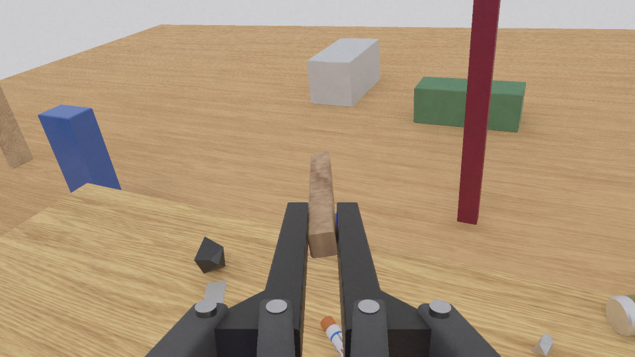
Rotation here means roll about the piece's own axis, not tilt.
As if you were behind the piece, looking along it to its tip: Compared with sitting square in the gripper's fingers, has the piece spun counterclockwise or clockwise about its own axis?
Counterclockwise
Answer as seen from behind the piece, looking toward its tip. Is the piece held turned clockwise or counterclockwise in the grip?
Counterclockwise
